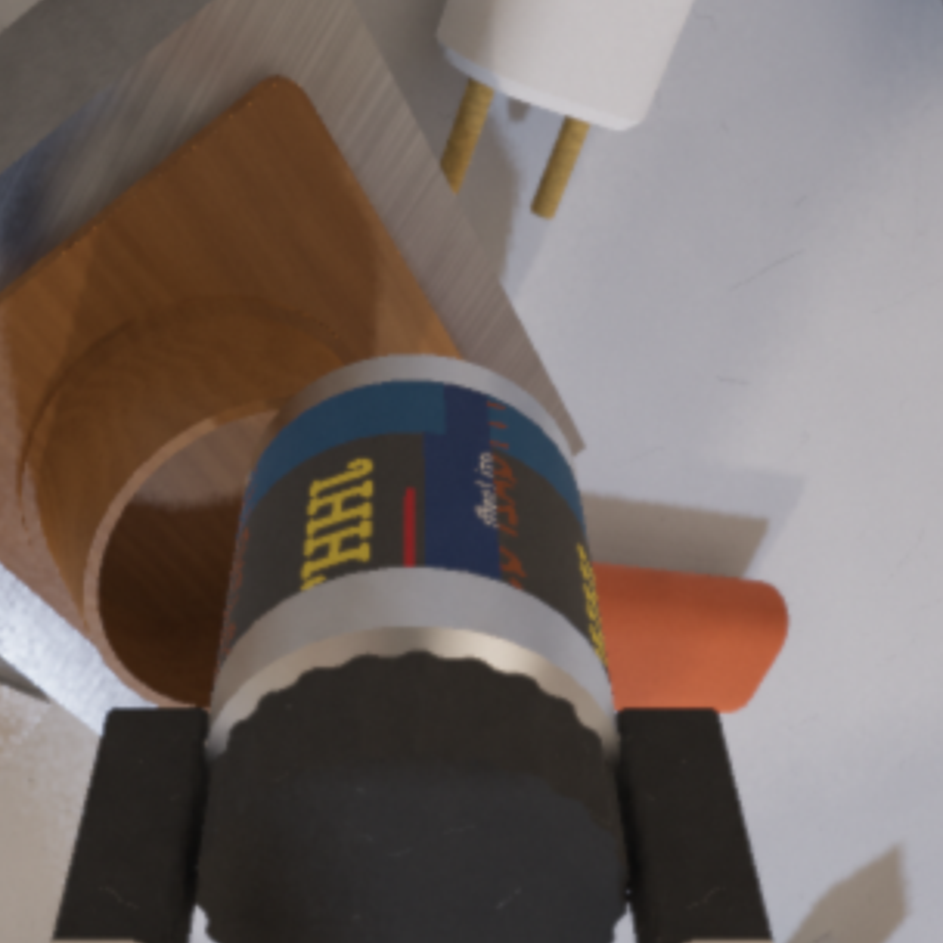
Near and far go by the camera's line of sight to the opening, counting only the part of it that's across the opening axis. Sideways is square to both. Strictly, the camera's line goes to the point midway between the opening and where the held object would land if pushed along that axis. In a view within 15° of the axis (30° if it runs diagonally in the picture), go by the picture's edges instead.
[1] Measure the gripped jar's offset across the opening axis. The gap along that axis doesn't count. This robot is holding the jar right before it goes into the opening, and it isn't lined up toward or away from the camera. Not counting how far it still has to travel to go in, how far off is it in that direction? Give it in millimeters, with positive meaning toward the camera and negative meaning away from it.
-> +8.6 mm
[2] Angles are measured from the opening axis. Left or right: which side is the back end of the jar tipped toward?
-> Left
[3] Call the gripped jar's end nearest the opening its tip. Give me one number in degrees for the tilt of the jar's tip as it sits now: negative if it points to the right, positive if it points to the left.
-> -22.6°
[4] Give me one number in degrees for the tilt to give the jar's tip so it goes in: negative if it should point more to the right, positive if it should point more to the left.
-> +22.6°
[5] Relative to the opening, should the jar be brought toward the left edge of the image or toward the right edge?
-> It should be brought toward the left edge.
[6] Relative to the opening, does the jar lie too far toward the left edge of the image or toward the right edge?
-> It lies too far toward the right edge.
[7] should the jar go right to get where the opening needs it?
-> no
